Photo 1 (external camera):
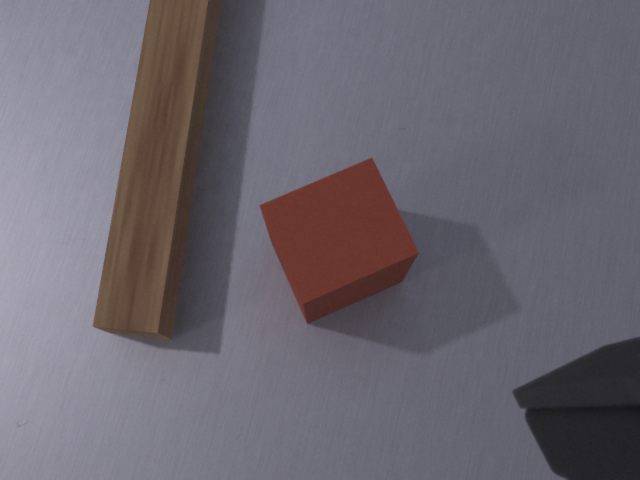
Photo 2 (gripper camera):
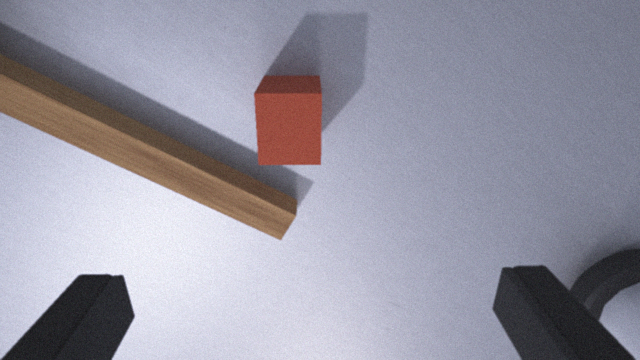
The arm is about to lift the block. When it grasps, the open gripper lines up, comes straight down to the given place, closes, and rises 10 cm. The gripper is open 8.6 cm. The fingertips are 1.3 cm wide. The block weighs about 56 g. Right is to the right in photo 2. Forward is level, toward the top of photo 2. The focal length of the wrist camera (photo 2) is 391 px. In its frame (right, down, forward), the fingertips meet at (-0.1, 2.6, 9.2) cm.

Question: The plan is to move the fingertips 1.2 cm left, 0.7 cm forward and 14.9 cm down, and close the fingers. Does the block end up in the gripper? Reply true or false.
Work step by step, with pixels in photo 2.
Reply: Open fingertips: (216, 104) and (366, 102)
Their height above the table: 2.1 cm
Way in: clear.
The fingers overlap it by 2.7 cm from their tips.
Width at the pads: 3.3 cm
Once gripped, the pads press on it head-on.
Weight: about 56 g
Center of mass: (291, 117), 0.7 cm horizontally from the middle of where it's gripped
The pads can hold that.
Answer: true
